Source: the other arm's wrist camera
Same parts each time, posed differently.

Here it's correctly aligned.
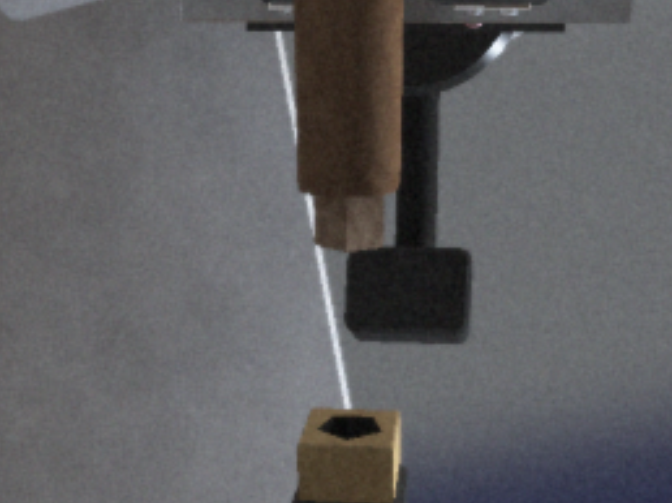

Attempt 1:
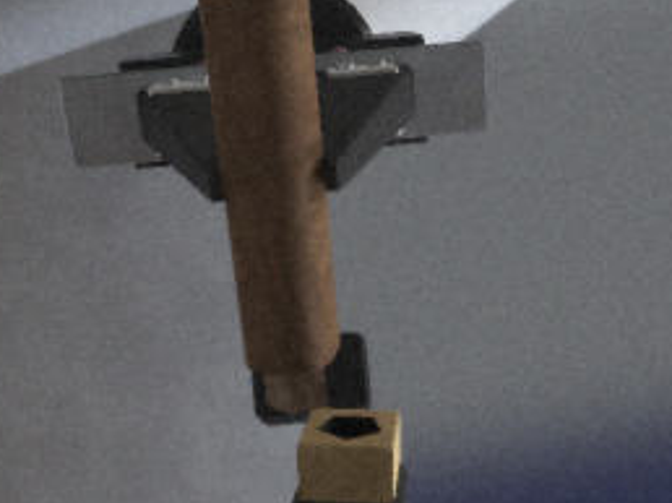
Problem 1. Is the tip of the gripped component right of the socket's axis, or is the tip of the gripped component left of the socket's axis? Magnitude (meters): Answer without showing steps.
left, 0.0085 m
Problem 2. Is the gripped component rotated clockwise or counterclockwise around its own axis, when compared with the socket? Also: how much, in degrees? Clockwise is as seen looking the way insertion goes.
clockwise, 3 degrees

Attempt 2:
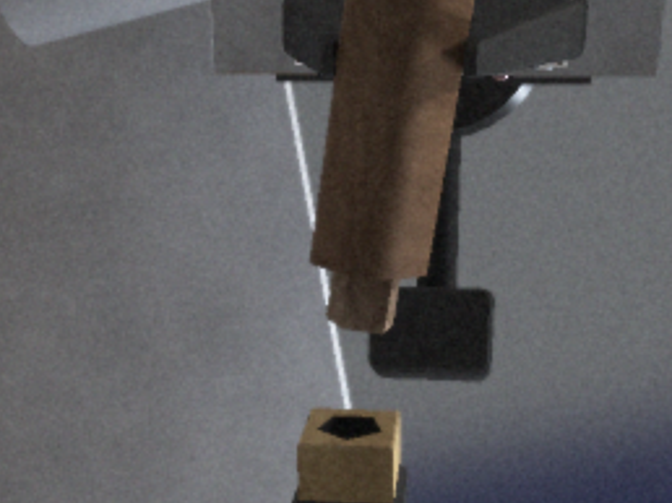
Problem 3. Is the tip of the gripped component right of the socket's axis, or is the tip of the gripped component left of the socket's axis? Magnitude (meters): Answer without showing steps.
right, 0.0015 m
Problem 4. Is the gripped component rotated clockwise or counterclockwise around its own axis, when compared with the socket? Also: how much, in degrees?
clockwise, 26 degrees

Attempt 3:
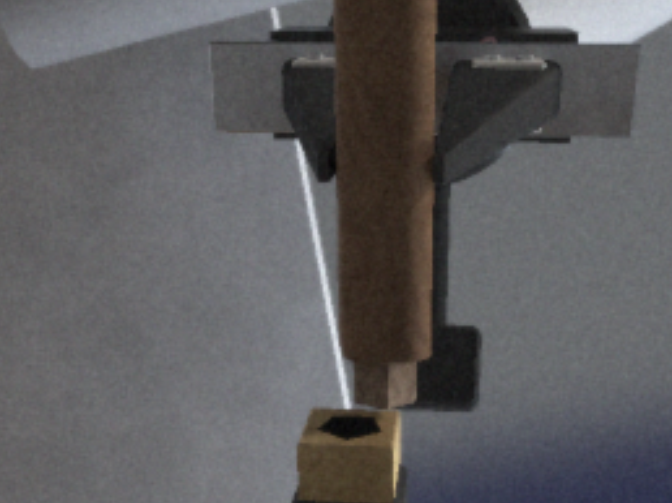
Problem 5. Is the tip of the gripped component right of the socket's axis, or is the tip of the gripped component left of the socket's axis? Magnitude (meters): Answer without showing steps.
right, 0.0055 m
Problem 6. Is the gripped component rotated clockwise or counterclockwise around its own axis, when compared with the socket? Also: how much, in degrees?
counterclockwise, 11 degrees

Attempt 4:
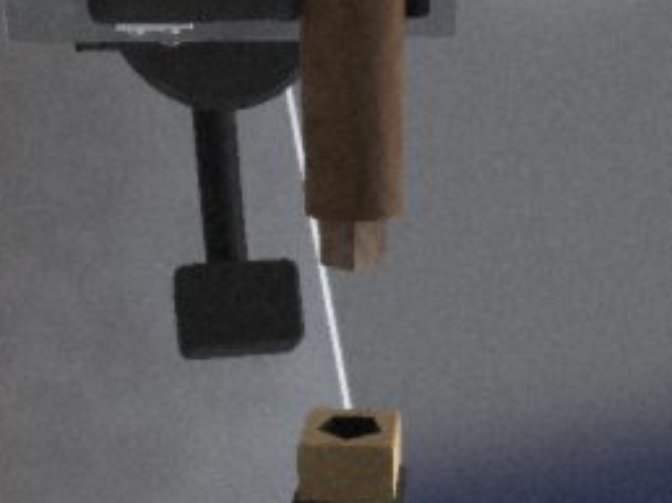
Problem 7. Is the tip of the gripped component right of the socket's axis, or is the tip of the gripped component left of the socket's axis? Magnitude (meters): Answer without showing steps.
right, 0.0004 m
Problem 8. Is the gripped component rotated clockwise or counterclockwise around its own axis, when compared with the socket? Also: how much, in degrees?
counterclockwise, 8 degrees

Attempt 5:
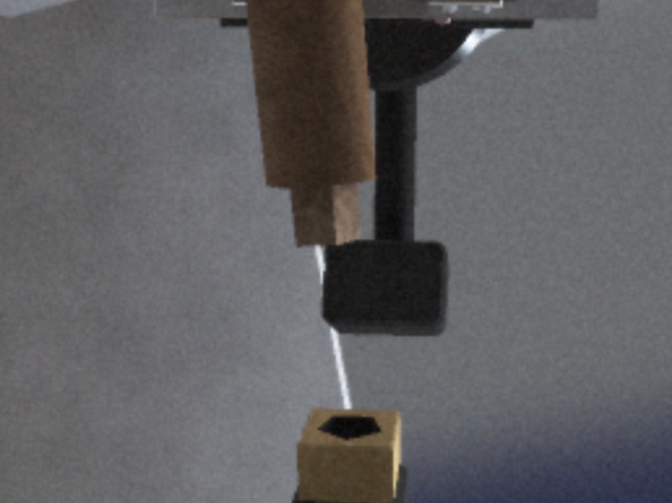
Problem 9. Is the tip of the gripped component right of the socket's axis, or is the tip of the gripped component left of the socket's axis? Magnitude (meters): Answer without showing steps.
left, 0.0037 m
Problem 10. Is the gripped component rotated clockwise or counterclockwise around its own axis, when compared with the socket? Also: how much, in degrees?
counterclockwise, 25 degrees

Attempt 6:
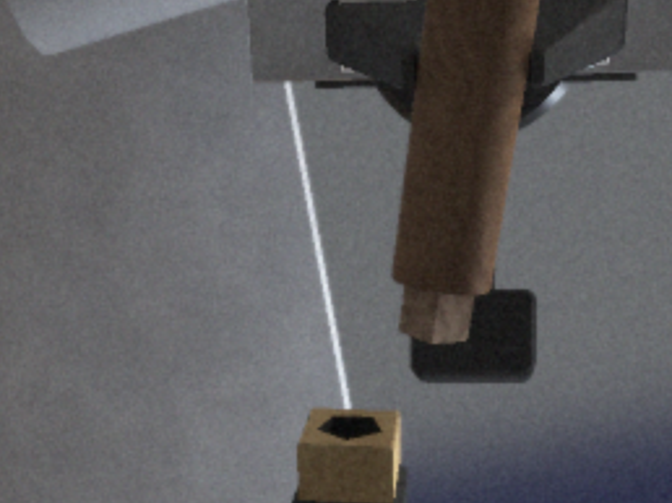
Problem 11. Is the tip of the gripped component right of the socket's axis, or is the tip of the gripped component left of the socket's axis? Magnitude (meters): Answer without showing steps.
right, 0.0127 m
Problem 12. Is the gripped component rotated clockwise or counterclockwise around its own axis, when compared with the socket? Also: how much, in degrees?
0 degrees
